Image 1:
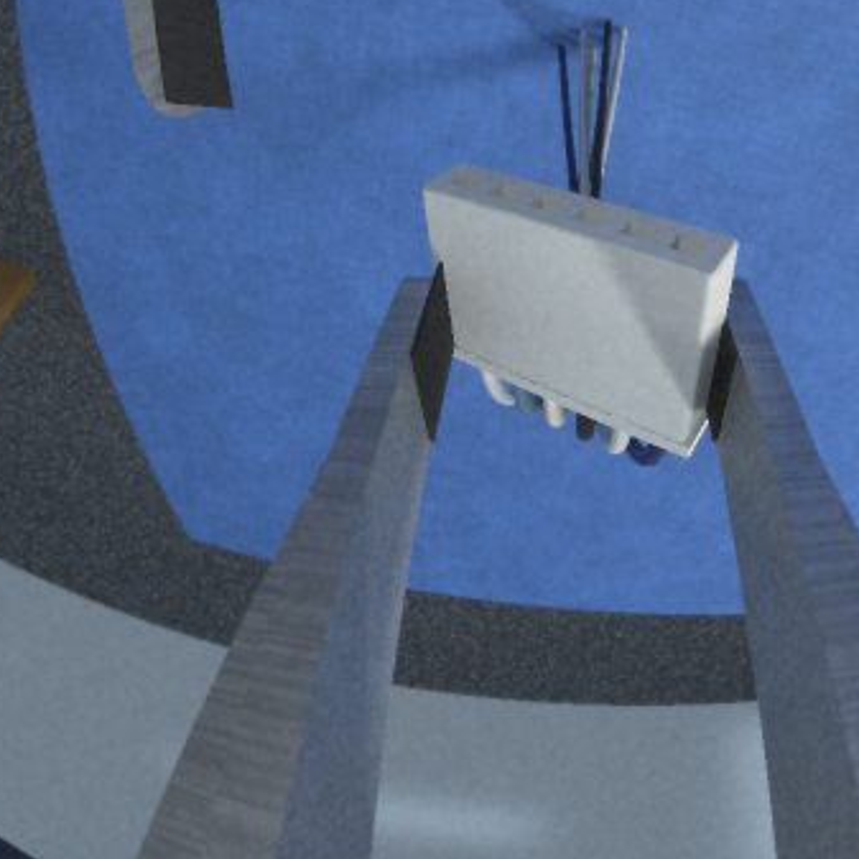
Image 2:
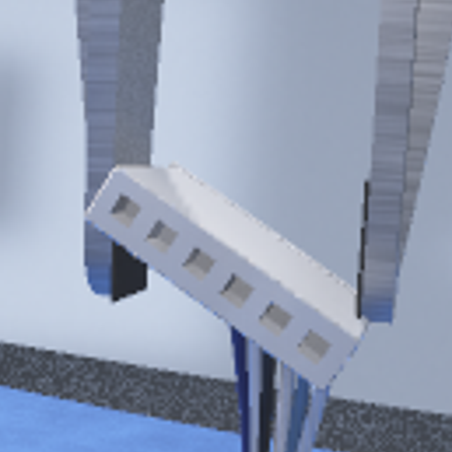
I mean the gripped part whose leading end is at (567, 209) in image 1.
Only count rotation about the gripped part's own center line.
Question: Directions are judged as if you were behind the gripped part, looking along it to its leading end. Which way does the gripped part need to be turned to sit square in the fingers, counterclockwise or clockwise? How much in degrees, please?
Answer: clockwise, 31 degrees

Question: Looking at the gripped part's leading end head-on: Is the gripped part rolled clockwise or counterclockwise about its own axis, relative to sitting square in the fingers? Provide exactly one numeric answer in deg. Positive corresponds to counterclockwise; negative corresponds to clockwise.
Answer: -31

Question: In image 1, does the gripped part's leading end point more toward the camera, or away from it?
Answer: toward

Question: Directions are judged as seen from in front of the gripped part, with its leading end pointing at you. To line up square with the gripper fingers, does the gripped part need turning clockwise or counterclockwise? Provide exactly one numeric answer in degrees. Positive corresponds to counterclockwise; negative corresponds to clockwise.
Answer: +31
